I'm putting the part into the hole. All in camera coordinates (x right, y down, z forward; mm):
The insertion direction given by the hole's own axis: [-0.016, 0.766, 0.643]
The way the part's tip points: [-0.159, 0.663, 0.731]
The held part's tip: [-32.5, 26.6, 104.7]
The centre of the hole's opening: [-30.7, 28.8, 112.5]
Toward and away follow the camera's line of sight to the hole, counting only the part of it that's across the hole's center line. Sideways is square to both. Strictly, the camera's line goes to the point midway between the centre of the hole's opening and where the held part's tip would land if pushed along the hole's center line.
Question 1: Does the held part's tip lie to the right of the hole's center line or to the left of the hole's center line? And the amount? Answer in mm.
left, 3.7 mm
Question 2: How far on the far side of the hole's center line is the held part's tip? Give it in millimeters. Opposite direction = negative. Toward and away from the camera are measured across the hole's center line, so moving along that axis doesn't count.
-3.3
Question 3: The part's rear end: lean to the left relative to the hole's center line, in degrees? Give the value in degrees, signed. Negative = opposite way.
-4.3
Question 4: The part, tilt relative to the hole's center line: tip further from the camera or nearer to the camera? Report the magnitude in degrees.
further, 10.5°
